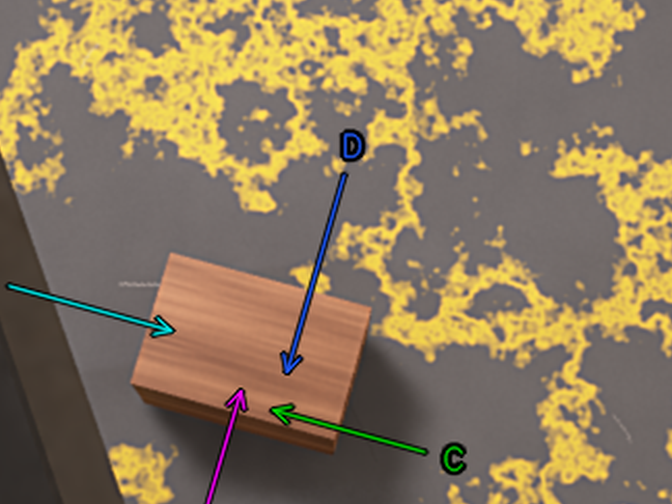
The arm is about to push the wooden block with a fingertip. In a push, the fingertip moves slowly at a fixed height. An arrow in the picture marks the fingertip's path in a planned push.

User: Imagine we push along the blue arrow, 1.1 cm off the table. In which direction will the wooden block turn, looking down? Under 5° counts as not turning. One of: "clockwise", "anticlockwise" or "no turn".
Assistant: clockwise
